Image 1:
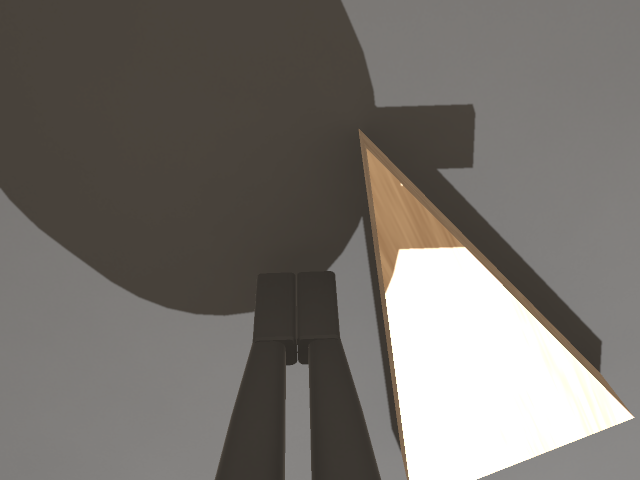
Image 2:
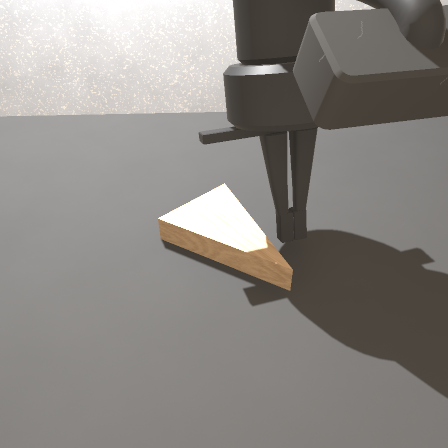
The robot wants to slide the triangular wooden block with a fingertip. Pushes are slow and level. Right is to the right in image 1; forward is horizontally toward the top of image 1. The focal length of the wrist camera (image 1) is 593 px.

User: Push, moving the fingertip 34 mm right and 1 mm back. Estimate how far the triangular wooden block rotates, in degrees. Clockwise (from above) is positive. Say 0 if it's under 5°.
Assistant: 24

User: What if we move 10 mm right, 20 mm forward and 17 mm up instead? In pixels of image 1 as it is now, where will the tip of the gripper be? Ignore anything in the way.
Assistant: (343, 236)
